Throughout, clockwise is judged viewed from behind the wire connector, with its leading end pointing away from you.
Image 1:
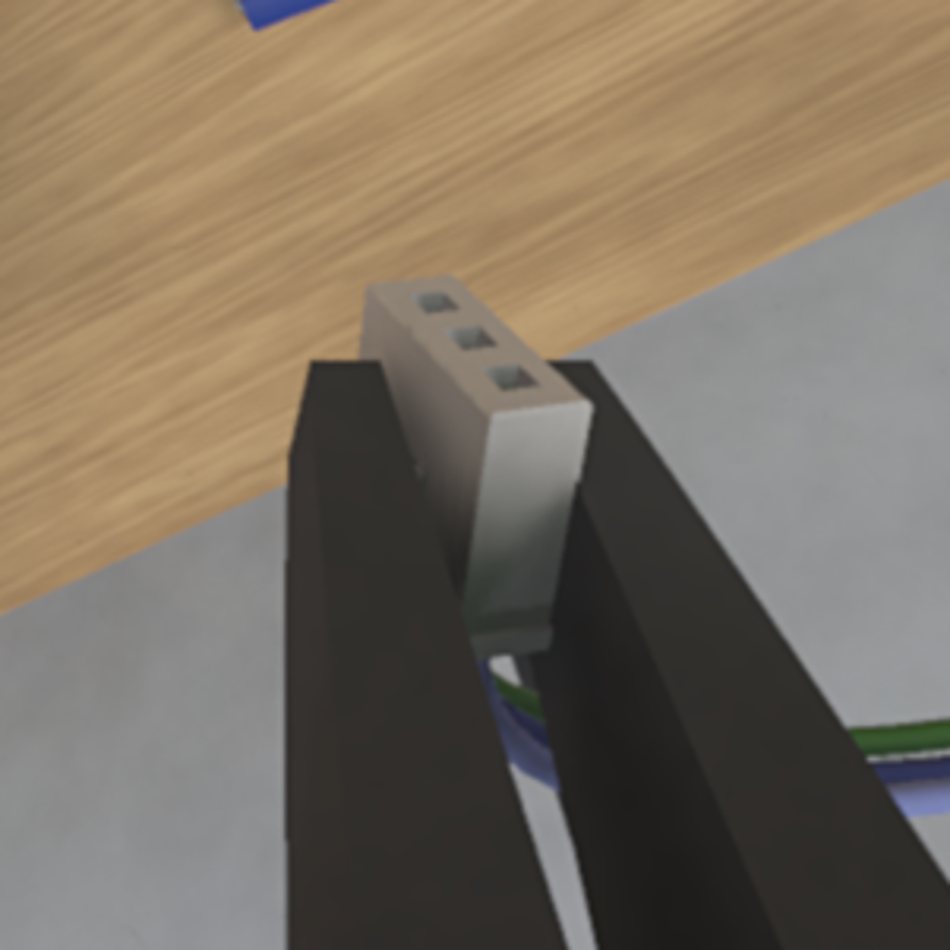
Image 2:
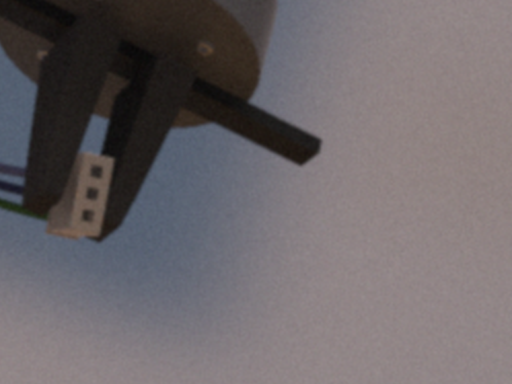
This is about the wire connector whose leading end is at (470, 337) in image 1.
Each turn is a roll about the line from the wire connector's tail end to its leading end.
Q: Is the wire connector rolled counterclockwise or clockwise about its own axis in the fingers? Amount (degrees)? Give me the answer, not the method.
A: clockwise, 12°
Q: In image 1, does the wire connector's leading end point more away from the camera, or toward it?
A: toward
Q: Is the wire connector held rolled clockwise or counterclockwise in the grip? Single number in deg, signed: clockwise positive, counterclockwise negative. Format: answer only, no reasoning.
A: 12
